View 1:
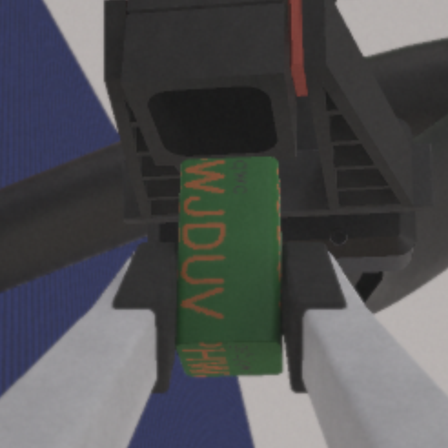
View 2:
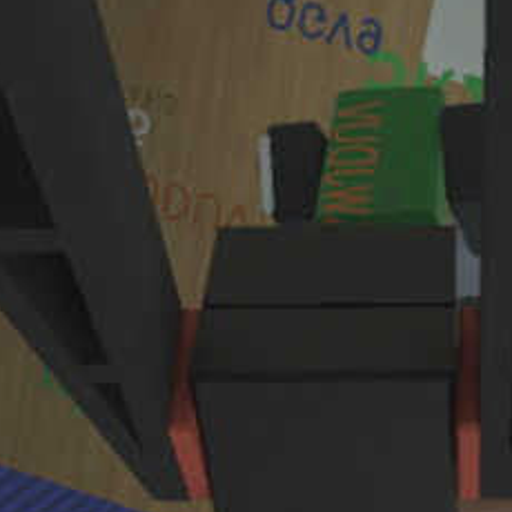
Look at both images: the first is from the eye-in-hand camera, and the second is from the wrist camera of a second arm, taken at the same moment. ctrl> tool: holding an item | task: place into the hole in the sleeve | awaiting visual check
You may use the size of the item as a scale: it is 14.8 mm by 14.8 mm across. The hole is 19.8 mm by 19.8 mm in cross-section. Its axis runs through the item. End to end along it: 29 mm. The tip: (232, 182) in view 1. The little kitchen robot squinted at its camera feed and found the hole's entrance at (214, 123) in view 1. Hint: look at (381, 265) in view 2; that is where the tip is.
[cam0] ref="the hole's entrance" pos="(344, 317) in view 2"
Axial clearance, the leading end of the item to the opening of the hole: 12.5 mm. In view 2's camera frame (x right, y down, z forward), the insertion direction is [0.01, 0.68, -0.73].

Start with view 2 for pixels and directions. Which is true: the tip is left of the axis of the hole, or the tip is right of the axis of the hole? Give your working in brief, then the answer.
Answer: Tip at (381, 265), hole at (344, 317)
Gap along the axis ≈ 12.5 mm
Pushed straight in, it lands at (377, 332)
Its miss has a component of 33.6 px right
Scale that way ≈ 8.9 px/mm
Offset = 33.6 / 8.9 = 3.8 mm
Answer: Right
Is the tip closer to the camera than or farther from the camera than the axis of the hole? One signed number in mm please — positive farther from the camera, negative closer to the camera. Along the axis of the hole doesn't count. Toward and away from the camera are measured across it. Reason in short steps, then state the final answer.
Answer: View 2: tip at (381, 265), hole at (344, 317)
View 1: tip at (232, 182), hole at (214, 123)
Let g be the gap along the axis, d the offset away from view 2's camera, and s the offset to the right in view 2
s ≈ 3.8 mm
In view 2 it looks 6.6 mm out along the axis: 0.64 g - 0.77 d + 0.01 s = 6.6
In view 1 it looks 9.0 mm out along the axis: 0.84 g - 0.52 d - 0.16 s = 9.0
Solving: g = 12.7 mm, d = 2.0 mm
Answer: 2.0
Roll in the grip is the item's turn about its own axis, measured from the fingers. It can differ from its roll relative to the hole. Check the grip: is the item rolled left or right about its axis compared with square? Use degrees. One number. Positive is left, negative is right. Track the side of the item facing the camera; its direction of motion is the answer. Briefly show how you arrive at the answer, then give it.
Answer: Across its tip, its midline runs from (320, 268) to (443, 262)
Square in the fingers, that would run from (321, 271) to (442, 259)
So it's rolled about 4° right
Answer: -4
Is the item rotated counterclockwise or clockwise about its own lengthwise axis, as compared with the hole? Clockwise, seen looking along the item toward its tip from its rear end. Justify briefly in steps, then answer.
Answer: Across its tip, its midline runs from (320, 268) to (443, 262)
Matched to the hole, that would run from (320, 265) to (443, 265)
So it's rolled about 4° clockwise
Answer: Clockwise
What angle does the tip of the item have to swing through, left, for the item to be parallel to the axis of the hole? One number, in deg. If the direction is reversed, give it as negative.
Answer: -1
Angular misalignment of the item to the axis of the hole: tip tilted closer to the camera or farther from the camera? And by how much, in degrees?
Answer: 1 degree closer
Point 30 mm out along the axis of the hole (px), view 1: (208, 291)
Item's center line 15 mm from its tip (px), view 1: (231, 269)
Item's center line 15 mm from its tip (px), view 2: (388, 195)
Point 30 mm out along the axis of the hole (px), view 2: (358, 167)
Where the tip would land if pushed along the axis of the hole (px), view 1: (233, 114)
